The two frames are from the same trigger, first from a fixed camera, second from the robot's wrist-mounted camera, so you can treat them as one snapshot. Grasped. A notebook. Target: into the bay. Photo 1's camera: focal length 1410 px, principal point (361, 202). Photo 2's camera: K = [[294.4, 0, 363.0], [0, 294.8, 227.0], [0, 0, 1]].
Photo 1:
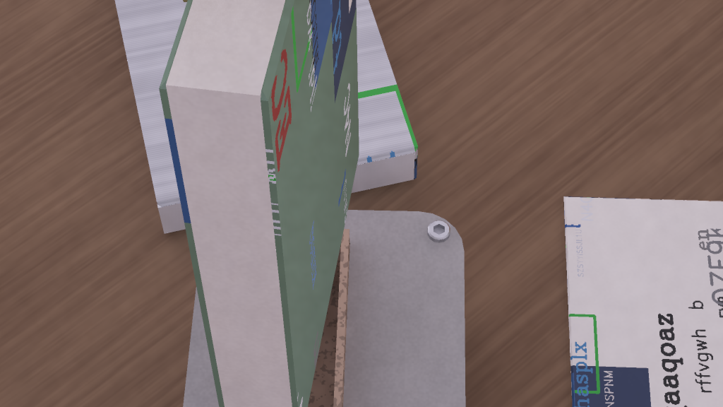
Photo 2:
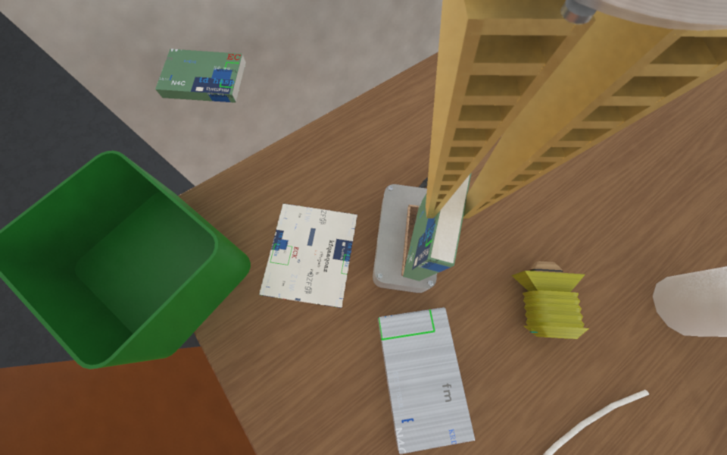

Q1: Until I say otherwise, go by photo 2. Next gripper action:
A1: Swing the notebook's top 4 degrees up in the image, pivoting on its bottom. Twist it 7 degrees counterclockwise, as seen from its top. Move the notebook 1 mm right and 9 mm up in the image. Then guide it straight in.

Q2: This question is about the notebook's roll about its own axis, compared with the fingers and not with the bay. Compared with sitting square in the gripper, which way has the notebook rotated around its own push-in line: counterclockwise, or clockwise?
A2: It has rotated clockwise, by 16 degrees.

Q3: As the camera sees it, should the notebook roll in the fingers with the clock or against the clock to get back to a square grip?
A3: against the clock
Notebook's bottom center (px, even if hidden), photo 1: (296, 284)
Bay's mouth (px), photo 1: (297, 374)
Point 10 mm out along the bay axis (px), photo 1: (295, 351)
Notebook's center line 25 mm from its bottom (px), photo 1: (289, 206)
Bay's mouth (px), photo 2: (415, 239)
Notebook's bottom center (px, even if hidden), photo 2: (419, 241)
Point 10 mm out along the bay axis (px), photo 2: (417, 236)
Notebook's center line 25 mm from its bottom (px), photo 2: (425, 235)
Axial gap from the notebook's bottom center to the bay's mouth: 21 mm
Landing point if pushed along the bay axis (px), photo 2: (414, 248)
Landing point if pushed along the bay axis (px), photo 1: (301, 335)
